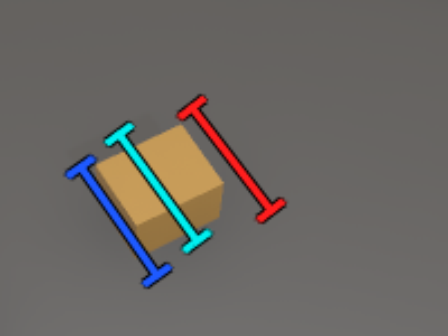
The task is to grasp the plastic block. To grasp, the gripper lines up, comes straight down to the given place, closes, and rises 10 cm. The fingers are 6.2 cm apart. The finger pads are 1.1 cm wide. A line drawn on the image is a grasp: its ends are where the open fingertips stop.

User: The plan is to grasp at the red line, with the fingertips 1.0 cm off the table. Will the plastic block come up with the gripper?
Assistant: No
